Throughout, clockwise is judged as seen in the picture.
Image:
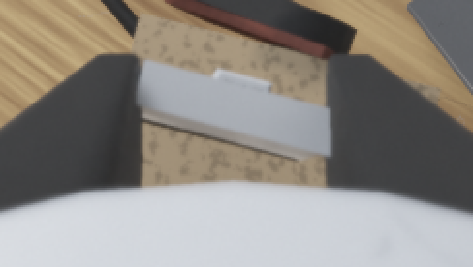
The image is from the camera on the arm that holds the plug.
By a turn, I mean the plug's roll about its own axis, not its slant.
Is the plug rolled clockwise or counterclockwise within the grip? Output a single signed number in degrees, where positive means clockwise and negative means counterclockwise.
14
